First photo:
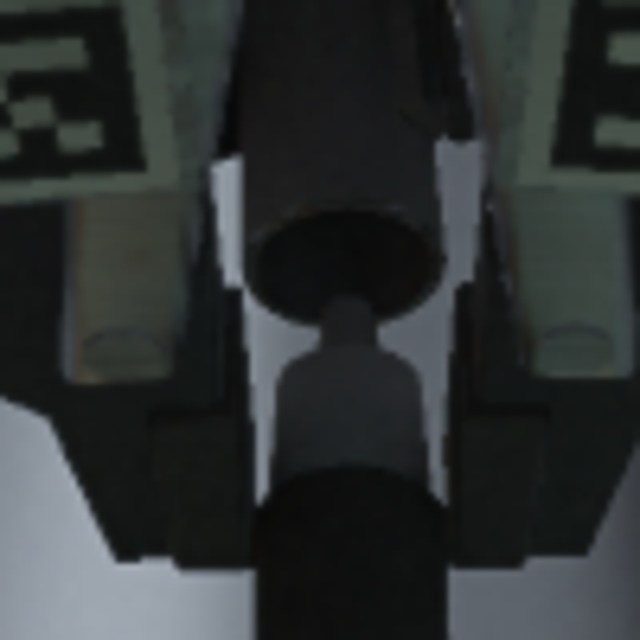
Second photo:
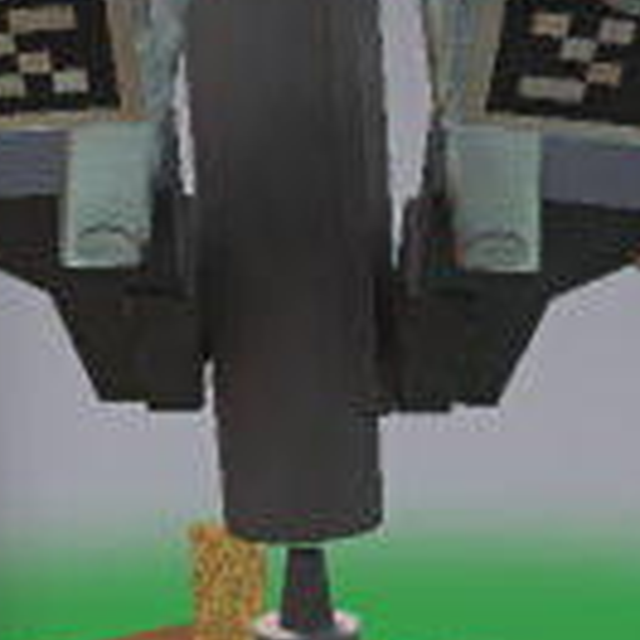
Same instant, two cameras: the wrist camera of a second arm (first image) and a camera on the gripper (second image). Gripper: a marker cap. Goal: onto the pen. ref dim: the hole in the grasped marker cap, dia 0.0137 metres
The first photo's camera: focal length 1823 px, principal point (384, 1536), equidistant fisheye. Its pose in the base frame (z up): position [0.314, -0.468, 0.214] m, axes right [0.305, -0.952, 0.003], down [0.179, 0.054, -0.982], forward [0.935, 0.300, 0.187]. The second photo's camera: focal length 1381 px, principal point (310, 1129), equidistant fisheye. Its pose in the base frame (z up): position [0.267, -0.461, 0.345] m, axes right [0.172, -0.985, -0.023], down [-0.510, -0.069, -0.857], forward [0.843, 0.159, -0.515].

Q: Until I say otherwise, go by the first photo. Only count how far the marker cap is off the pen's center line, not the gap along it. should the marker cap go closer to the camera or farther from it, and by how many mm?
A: farther from the camera, 1.9 mm
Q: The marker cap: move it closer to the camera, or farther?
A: Farther
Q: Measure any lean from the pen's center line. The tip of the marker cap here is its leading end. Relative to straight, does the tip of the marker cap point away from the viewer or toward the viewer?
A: toward
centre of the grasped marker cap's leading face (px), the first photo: (344, 269)
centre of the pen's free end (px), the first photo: (348, 310)
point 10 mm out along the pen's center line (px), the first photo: (347, 222)
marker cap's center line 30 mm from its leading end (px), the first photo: (329, 42)
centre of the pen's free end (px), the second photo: (305, 549)
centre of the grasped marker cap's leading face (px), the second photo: (304, 526)
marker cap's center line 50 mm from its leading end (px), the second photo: (268, 28)
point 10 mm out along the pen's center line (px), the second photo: (303, 454)
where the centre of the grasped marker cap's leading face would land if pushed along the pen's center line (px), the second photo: (305, 554)
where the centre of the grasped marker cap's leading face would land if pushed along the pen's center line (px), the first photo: (344, 295)
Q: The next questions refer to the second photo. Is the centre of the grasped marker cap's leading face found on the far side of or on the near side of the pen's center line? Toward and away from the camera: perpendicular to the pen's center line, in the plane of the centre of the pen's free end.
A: near side
